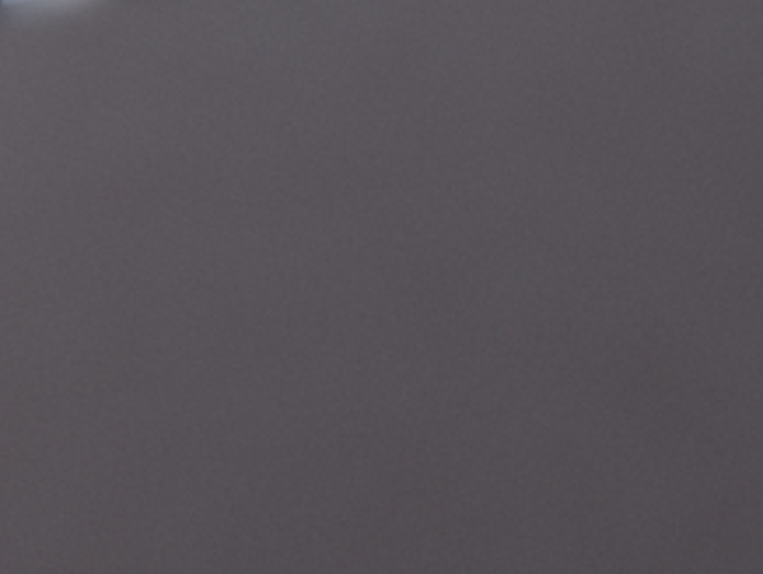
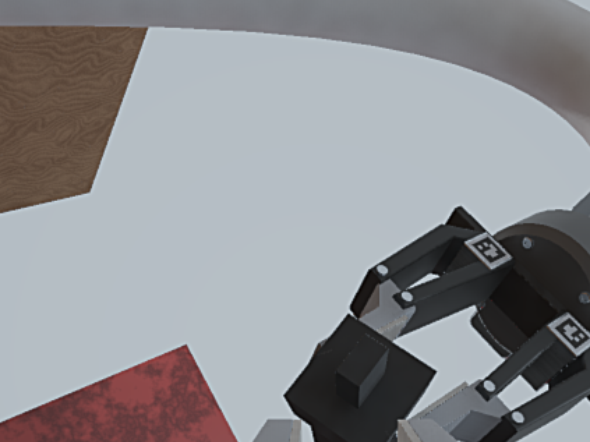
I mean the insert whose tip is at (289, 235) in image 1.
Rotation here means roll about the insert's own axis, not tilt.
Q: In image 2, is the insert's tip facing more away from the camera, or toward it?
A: Toward
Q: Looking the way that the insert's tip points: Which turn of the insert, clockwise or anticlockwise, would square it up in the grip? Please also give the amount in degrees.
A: 16° anticlockwise
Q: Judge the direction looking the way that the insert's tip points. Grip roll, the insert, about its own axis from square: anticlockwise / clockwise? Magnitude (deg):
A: 16° clockwise
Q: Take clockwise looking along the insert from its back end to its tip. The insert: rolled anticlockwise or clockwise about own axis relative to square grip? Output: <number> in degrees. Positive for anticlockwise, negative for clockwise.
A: -16
